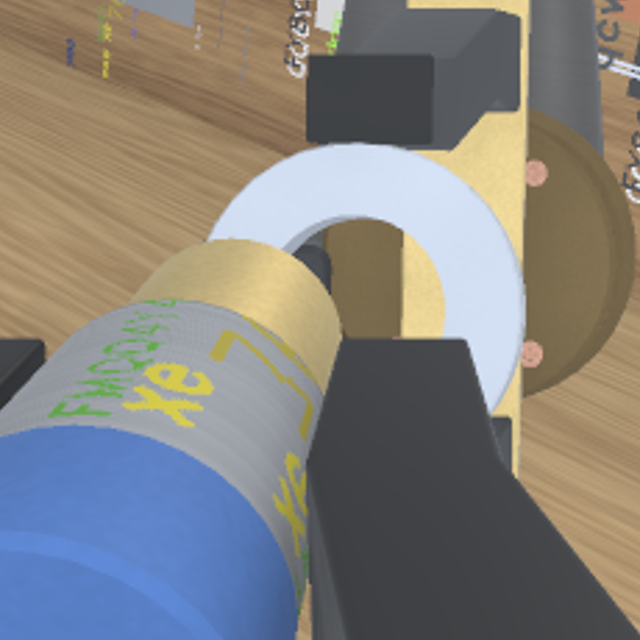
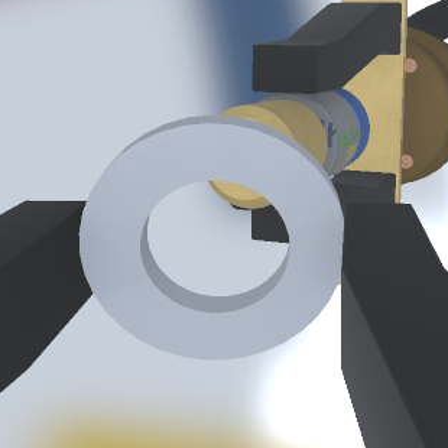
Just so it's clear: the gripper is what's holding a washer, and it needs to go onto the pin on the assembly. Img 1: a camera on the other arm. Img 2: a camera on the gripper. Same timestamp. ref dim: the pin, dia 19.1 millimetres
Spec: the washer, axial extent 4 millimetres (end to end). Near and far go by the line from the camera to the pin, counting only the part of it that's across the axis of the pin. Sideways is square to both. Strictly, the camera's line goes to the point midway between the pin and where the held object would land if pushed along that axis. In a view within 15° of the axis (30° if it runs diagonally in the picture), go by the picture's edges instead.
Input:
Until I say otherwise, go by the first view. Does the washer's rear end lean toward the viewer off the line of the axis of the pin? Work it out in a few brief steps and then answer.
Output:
Leading end at [350, 310]
10 mm back along its center line: [373, 311]
If it were straight, that would be at [358, 282]
The difference has a component of 19.3 px away from the viewer
At about 8.09 px/mm, that's 19.3 / 8.09 = 2.4 mm
Its rear end leans asin(2.4 / 10) = 14° that way, so its leading end points toward the viewer
Answer: no
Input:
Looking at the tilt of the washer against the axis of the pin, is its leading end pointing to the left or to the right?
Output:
left
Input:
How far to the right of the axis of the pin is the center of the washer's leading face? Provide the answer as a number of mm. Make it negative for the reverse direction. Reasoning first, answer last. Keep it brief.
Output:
Leading end at [350, 310], pin at [240, 332]
Gap along the axis ≈ 18.8 mm
Pushed straight on, it lands at [332, 377]
Its miss has a component of 101.7 px to the right
Scale that way ≈ 10.81 px/mm
Offset = 101.7 / 10.81 = 9.4 mm
Answer: 9.4
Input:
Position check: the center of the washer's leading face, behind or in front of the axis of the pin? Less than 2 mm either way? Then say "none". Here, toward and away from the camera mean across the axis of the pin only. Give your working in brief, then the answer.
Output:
Leading end at [350, 310], pin at [240, 332]
Gap along the axis ≈ 18.8 mm
Pushed straight on, it lands at [332, 377]
Its miss has a component of 9.4 px away from the viewer
Scale that way ≈ 10.05 px/mm
Offset = 9.4 / 10.05 = 0.9 mm
Answer: none
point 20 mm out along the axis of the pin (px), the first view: [274, 268]
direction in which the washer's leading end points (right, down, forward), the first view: [-0.18, -0.08, -0.98]
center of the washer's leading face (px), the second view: [219, 234]
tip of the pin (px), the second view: [243, 159]
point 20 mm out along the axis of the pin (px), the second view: [188, 179]
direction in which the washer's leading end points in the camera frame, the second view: [-0.10, -0.29, 0.95]
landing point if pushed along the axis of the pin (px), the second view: [266, 206]
